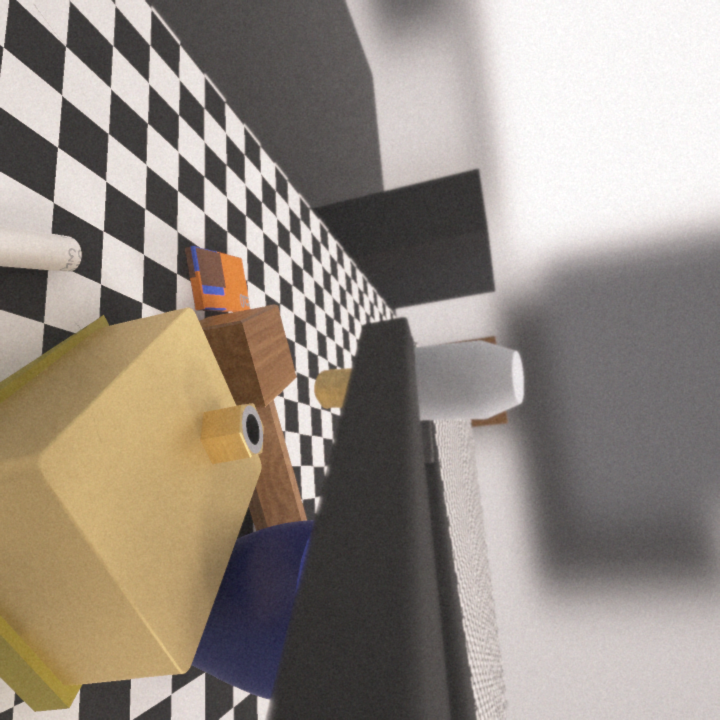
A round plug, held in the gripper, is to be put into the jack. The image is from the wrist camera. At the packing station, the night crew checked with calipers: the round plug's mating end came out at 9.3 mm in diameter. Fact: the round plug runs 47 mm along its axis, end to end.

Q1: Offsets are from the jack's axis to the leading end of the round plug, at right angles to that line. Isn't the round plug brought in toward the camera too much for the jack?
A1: Yes

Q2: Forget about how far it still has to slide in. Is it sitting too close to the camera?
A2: Yes

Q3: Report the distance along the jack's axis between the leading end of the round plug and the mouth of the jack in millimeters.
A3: 32 mm

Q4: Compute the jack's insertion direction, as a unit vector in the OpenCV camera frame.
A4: [-0.97, 0.20, 0.16]

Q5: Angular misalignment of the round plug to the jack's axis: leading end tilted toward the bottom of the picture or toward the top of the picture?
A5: Up

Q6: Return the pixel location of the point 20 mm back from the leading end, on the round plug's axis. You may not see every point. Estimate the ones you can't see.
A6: (395, 384)

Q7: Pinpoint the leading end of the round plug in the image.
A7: (321, 389)

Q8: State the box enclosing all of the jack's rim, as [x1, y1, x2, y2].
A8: [245, 413, 259, 444]

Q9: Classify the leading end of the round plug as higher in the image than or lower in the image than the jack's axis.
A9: Higher

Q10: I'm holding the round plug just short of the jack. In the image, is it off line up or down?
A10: up

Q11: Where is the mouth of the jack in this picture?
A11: (252, 429)

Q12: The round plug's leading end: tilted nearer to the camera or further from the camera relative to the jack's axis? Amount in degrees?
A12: 19° further

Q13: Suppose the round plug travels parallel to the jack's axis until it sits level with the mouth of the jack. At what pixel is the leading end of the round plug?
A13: (199, 413)

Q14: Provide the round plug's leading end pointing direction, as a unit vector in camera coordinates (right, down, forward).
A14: [-0.88, 0.08, 0.47]
